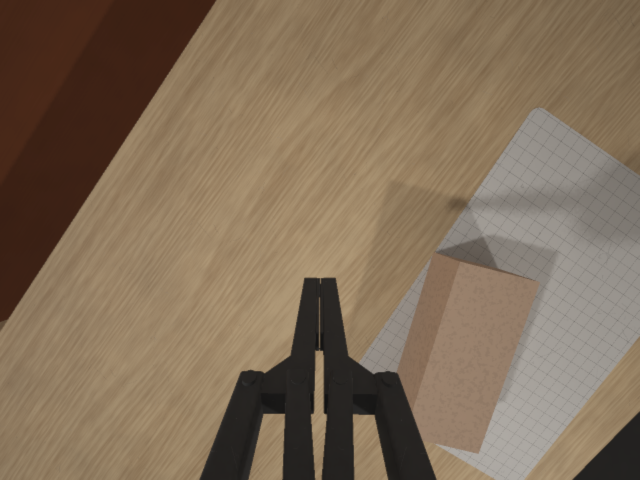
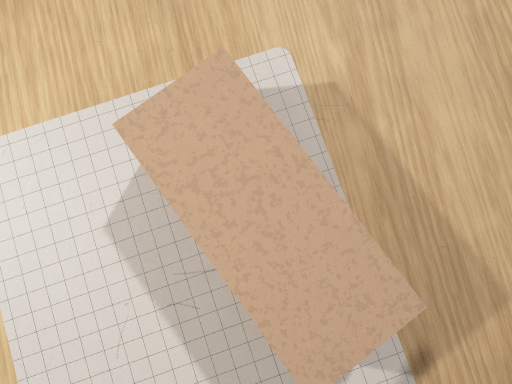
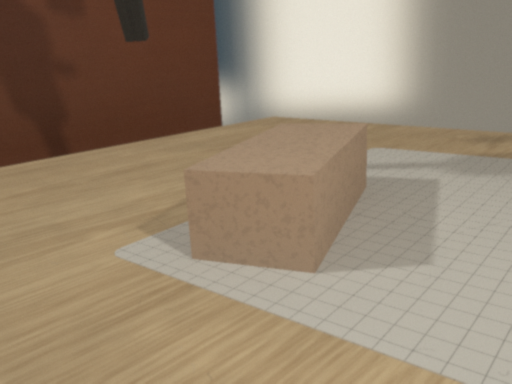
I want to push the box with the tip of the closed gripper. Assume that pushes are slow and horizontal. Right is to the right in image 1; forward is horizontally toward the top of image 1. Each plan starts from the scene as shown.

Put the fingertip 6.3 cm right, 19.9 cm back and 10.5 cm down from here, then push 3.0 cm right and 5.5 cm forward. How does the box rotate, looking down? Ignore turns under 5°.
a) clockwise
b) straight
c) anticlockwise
b

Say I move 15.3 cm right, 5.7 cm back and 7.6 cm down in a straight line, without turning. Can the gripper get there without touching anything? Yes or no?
No

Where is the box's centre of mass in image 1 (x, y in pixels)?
(454, 346)

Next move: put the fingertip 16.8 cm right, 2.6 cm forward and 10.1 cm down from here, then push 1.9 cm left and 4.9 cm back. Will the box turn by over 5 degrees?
No

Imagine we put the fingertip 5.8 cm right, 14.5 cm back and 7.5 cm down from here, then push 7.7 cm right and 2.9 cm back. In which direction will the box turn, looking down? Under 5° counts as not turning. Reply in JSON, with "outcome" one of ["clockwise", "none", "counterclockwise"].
{"outcome": "counterclockwise"}

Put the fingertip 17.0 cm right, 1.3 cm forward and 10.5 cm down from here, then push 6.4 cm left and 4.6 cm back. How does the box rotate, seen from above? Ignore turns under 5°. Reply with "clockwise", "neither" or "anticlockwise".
anticlockwise
